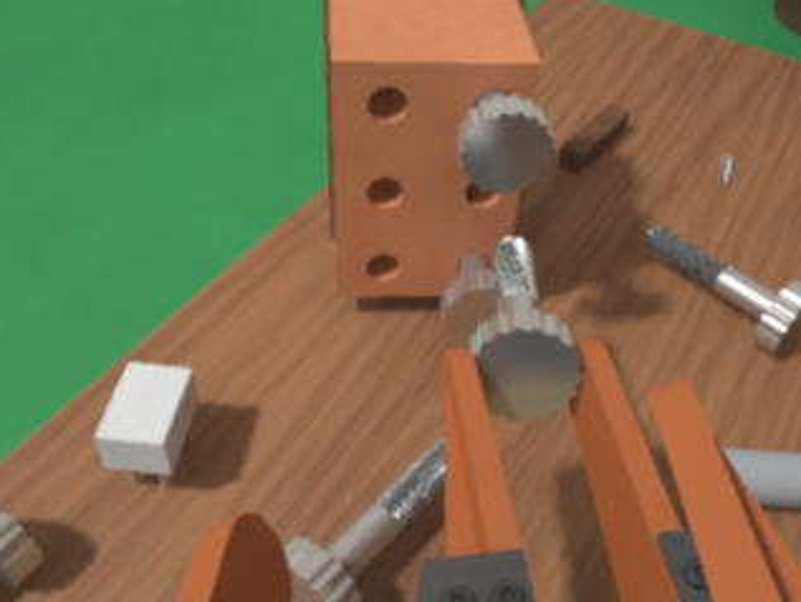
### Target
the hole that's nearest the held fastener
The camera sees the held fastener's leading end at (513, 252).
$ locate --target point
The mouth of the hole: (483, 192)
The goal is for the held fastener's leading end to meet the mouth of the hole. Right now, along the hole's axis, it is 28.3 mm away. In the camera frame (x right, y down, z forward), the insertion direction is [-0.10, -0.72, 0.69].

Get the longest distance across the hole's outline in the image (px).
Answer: 37
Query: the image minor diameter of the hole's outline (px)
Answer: 29
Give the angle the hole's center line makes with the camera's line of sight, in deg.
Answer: 38
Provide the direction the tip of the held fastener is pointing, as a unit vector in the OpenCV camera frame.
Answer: [0.04, -0.53, 0.85]
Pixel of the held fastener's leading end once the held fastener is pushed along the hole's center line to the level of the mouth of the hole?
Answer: (497, 189)
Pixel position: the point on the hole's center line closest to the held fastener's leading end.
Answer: (497, 256)
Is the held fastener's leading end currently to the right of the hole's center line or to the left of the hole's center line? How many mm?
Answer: 4.3 mm right
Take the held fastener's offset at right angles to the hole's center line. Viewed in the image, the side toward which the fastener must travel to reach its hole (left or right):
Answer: Left
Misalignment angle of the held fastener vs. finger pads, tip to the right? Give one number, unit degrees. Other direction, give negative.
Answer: 12
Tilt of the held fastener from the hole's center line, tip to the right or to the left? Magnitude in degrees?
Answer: 4 degrees right
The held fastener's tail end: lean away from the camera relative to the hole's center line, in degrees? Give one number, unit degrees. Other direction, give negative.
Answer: -16
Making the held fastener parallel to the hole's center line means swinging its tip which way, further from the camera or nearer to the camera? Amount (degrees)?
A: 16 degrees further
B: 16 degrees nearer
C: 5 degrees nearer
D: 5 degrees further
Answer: B
